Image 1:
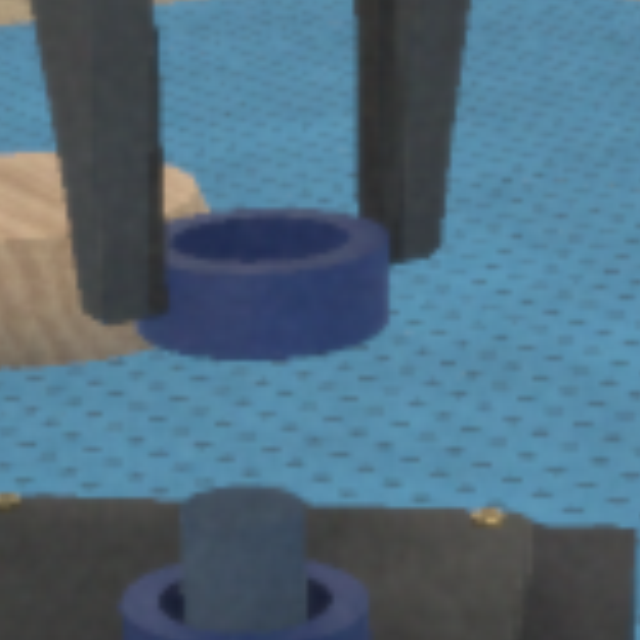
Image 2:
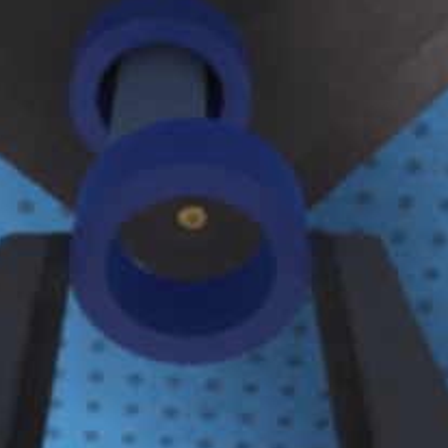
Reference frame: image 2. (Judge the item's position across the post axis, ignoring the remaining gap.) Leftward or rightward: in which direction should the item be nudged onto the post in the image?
Leftward

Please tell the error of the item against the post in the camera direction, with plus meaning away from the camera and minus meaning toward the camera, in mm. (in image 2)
-2.2 mm
